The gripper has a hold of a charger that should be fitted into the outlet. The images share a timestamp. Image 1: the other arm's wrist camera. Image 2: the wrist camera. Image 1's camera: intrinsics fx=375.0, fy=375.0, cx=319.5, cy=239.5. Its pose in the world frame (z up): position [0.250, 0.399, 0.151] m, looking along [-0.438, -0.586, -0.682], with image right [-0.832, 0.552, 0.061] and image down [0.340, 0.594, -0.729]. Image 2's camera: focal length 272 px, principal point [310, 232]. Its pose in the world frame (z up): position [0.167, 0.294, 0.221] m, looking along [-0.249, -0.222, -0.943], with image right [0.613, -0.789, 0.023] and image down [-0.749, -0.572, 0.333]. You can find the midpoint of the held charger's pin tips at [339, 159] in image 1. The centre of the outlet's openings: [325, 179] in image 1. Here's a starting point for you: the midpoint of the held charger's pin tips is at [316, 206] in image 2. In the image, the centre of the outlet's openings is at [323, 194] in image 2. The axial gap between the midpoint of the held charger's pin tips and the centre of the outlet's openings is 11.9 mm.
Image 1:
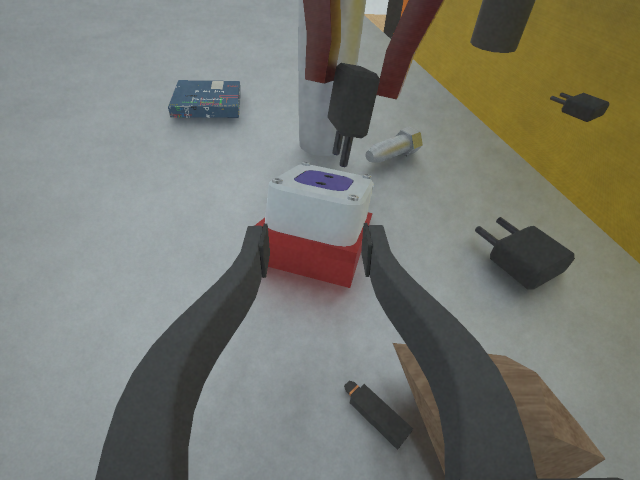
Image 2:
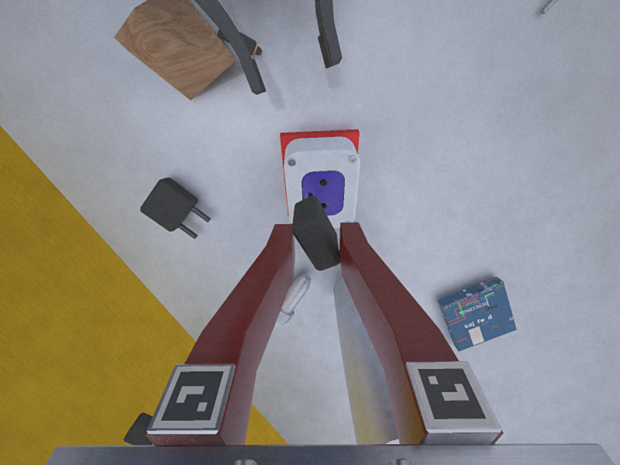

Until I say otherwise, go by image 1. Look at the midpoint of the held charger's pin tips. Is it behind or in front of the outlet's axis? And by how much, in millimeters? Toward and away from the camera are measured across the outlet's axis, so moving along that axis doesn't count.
0 mm

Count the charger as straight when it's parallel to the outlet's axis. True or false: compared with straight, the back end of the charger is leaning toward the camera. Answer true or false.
true

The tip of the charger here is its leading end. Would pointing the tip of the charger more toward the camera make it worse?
No

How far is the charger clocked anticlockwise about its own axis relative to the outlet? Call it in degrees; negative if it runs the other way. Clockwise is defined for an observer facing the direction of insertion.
25

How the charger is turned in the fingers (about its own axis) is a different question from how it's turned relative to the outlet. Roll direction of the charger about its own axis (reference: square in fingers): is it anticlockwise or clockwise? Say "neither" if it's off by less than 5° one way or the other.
Anticlockwise
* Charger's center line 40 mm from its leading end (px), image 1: [355, 81]
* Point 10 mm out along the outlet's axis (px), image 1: [328, 161]
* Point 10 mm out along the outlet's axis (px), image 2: [324, 202]
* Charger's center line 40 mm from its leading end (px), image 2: [316, 242]
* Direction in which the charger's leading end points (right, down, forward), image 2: [0.01, -0.56, 0.83]
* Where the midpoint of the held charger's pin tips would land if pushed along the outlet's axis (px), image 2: [315, 197]
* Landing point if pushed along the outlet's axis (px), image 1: [335, 181]
